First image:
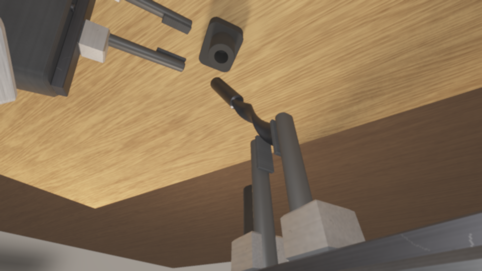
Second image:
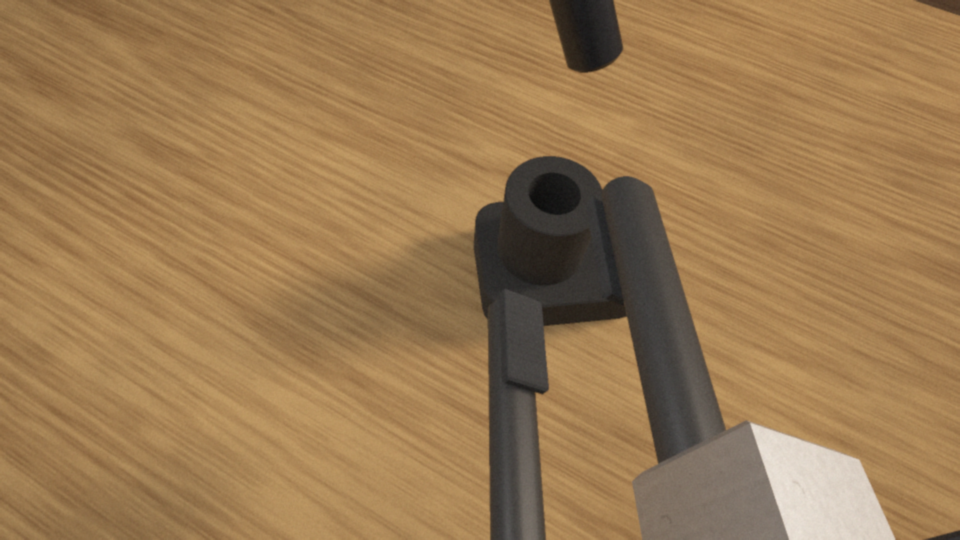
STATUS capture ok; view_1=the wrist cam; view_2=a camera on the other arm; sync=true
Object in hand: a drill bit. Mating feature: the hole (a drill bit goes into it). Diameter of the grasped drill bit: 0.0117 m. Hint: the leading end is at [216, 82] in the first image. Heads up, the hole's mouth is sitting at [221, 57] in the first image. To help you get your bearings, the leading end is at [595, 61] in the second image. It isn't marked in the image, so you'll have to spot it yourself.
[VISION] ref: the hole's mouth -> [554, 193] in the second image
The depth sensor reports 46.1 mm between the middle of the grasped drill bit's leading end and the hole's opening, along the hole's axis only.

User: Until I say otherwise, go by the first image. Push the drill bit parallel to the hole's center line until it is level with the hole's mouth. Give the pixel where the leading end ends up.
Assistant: [219, 57]

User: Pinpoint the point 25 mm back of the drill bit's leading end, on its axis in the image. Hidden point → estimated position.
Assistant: [228, 94]

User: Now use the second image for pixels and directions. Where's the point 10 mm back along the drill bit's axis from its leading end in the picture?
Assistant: [584, 13]

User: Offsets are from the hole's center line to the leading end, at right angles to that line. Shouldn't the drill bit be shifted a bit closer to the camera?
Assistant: No

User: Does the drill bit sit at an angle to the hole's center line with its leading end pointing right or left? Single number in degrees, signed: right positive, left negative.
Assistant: 28

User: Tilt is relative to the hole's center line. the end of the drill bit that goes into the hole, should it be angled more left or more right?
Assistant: left

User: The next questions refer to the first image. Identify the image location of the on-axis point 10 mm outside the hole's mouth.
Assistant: [220, 61]

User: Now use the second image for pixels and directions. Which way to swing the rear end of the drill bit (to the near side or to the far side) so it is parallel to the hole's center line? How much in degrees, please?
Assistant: 12 degrees to the near side

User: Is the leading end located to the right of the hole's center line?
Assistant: yes

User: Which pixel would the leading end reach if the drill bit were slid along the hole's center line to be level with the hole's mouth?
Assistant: [558, 197]

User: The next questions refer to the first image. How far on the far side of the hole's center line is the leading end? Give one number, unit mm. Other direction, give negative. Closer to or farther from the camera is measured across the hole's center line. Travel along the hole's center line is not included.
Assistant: 0.4
